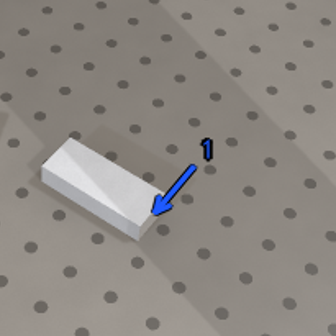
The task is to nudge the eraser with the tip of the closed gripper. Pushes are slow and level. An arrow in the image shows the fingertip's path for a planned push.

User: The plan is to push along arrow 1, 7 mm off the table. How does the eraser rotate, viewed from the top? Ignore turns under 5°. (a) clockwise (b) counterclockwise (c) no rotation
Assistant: a
